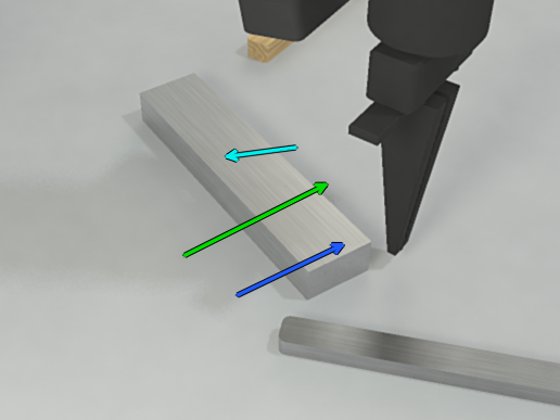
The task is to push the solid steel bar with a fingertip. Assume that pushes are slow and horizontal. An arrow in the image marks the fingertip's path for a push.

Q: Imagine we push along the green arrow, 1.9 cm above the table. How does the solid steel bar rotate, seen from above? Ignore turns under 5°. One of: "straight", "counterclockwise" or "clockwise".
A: counterclockwise

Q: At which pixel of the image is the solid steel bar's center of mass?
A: [244, 174]

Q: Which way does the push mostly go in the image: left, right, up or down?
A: right

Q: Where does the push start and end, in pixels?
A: From [185, 255] to [325, 184]
